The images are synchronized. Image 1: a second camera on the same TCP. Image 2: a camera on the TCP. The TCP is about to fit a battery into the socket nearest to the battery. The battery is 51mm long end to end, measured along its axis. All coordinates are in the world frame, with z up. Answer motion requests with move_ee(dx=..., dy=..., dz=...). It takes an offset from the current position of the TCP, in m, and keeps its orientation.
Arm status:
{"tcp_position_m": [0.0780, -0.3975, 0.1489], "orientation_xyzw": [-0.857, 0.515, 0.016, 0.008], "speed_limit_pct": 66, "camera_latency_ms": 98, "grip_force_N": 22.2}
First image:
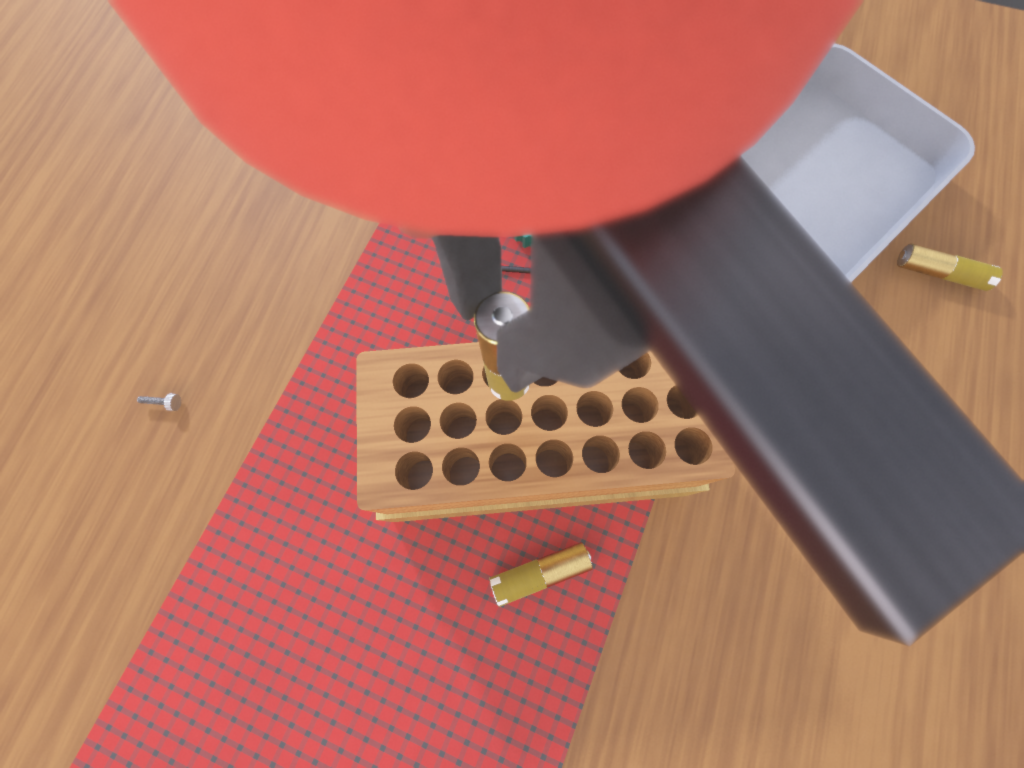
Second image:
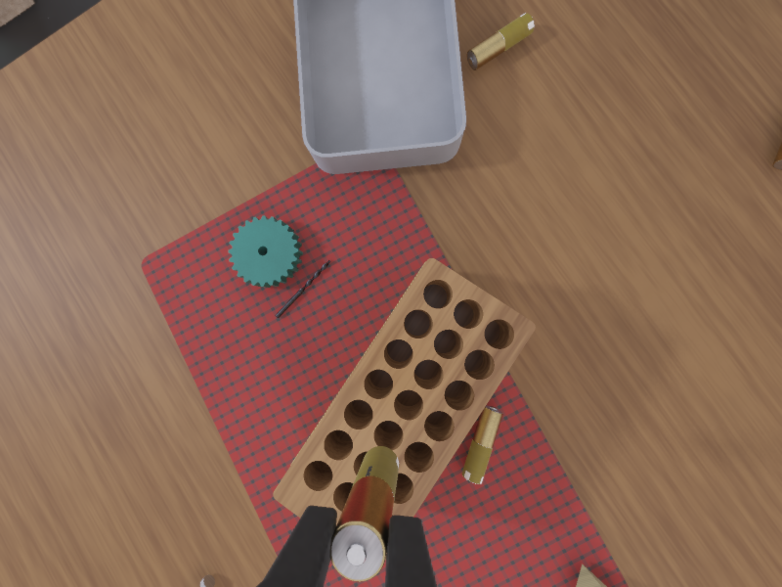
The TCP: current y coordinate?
-0.3975
